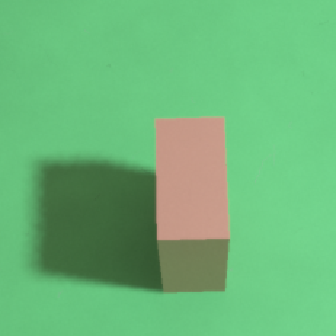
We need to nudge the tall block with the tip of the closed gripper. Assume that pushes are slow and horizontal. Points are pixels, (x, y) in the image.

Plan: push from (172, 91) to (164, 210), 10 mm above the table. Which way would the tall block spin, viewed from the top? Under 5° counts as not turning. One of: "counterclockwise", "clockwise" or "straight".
counterclockwise
